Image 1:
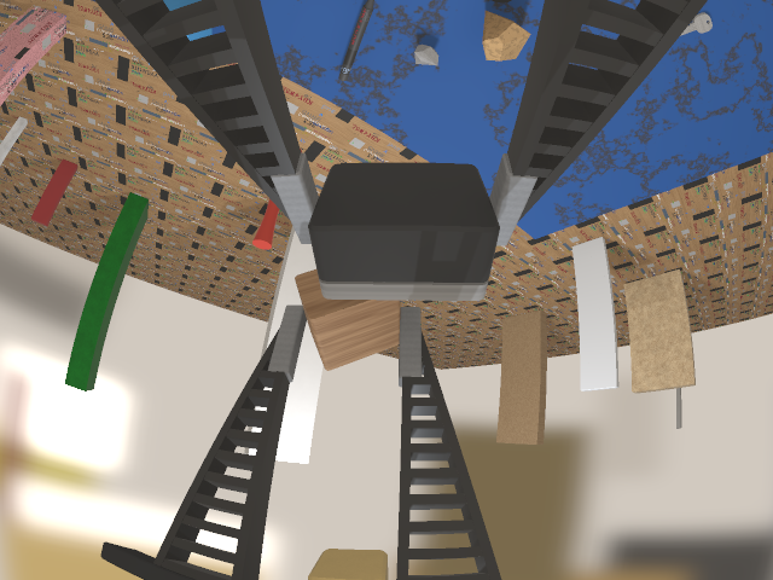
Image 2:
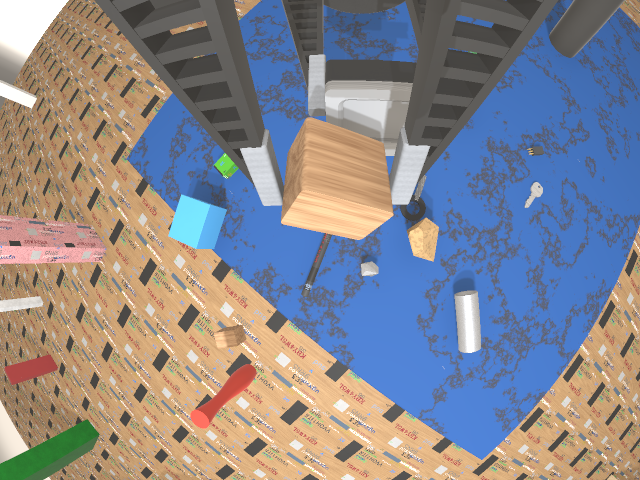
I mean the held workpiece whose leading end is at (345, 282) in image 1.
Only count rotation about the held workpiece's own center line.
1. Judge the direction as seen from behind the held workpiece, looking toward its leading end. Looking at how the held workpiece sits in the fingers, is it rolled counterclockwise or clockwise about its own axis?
Clockwise
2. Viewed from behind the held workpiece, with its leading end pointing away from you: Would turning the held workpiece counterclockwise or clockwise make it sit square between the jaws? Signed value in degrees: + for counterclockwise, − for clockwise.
+26.5
